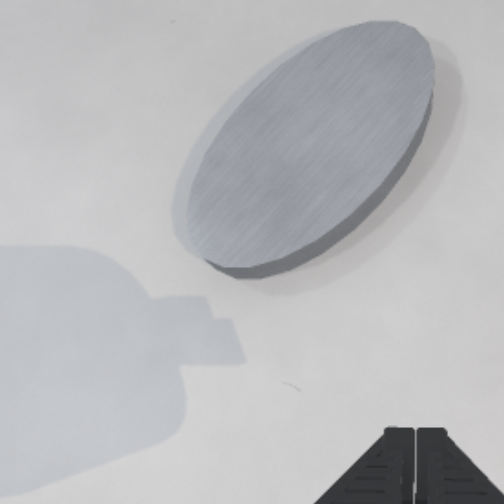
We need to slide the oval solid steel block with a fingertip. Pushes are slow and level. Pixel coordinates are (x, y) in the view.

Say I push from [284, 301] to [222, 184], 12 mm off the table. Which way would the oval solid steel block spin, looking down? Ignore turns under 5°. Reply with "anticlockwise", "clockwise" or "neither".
clockwise
